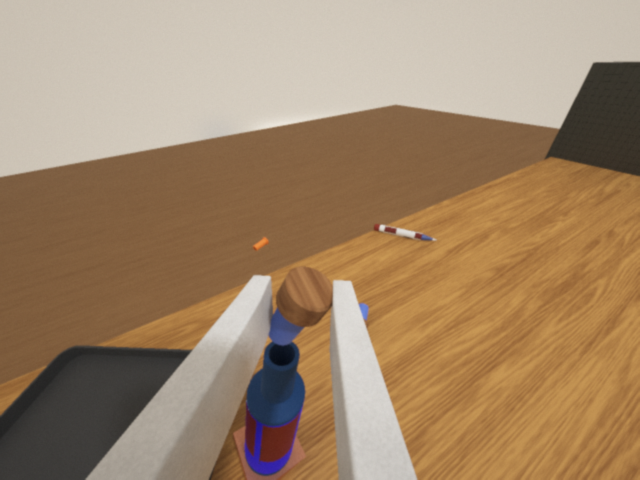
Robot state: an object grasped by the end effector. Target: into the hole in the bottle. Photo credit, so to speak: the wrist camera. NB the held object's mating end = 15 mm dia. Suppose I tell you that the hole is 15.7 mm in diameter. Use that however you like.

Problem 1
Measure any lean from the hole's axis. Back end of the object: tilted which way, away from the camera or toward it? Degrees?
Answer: Toward the camera, 9°

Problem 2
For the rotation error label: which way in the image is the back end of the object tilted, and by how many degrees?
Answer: Right, 16°

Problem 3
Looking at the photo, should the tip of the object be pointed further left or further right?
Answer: It should be pointed further right.

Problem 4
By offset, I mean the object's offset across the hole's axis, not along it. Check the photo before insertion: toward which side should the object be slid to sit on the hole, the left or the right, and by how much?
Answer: The right, 1.9 mm

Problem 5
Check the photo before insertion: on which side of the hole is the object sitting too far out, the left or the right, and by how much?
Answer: The left, 1.9 mm

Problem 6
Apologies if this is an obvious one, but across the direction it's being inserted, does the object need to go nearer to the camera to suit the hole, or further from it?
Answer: further

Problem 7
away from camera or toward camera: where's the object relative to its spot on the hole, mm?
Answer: toward camera, 17.0 mm
